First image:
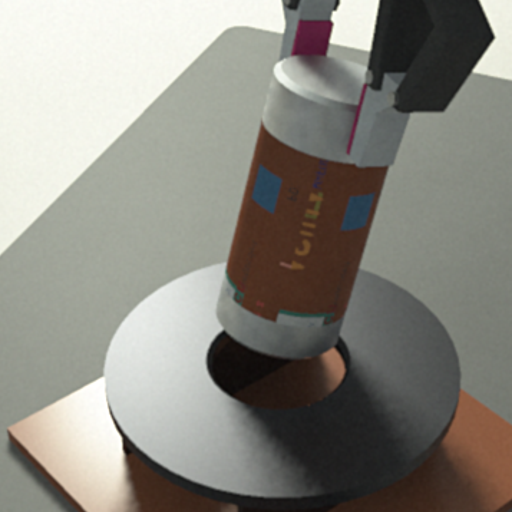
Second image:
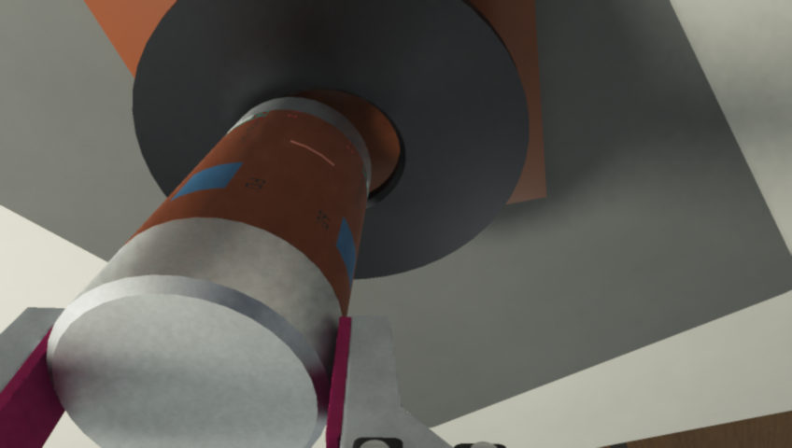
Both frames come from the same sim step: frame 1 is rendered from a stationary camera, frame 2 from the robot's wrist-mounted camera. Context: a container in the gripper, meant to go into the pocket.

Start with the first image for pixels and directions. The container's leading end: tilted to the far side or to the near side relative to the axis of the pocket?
Near side

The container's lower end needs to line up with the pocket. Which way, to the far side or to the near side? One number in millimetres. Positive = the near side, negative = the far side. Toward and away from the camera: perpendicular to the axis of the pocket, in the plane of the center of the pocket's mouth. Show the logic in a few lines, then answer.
The first image: leading end at [276, 326], pocket at [278, 358]
The second image: leading end at [300, 166], pocket at [327, 157]
Let g be the gap along the axis, d the offset away from the first image's camera, and s the offset to the right in the first image
s ≈ -0.9 mm
In the first image it looks 12.3 mm out along the axis: 0.75 g + 0.67 d = 12.3
In the second image it looks -8.5 mm across the axis (right is positive): -0.96 d + 0.27 s = -8.5
Solving: g = 8.7 mm, d = 8.6 mm
Answer: 8.6
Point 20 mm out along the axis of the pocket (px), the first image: [278, 318]
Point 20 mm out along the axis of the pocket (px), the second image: [322, 195]
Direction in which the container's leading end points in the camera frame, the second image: [0.02, -0.49, 0.87]
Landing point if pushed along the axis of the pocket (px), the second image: [303, 150]
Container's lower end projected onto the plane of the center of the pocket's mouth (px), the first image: [276, 343]
